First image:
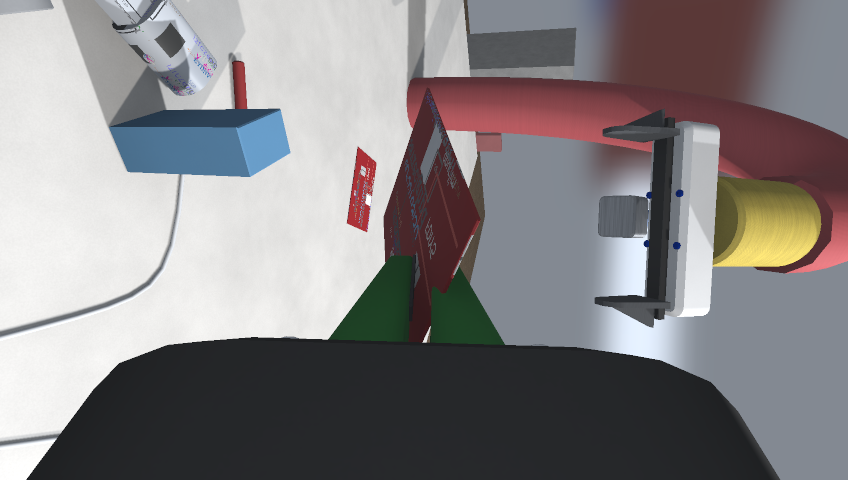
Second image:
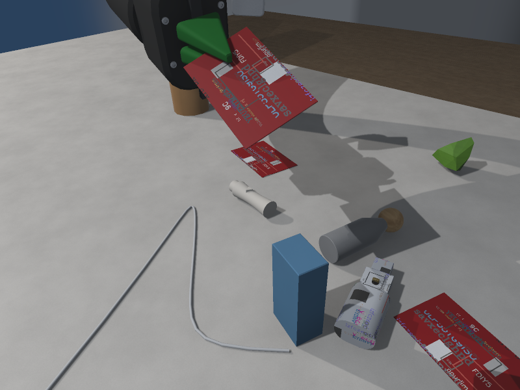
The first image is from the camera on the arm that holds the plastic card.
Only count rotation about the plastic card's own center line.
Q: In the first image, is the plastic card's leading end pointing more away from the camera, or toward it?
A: Away
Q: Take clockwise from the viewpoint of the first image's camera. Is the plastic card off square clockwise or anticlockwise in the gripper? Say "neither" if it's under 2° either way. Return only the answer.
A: Clockwise
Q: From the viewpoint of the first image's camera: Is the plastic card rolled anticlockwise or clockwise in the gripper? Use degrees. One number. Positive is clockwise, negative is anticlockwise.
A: +18
